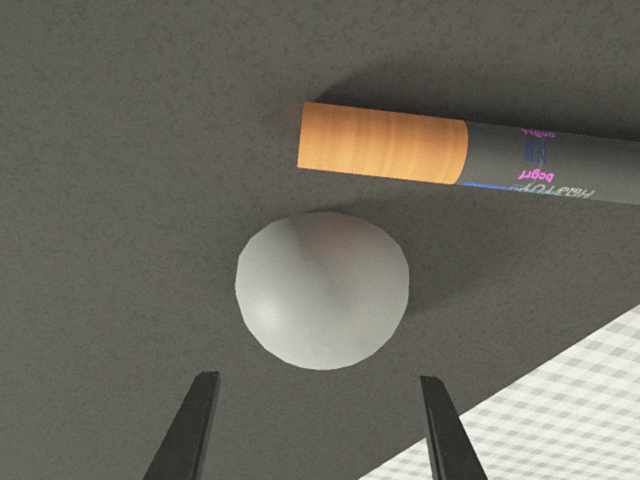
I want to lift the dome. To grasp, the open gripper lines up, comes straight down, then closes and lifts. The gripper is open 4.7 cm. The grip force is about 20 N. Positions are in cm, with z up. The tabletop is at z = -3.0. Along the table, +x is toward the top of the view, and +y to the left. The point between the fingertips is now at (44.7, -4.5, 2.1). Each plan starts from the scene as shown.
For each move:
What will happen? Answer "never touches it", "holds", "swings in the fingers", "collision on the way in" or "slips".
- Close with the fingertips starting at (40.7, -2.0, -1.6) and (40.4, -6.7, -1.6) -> slips
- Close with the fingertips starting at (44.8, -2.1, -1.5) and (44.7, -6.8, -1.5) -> slips
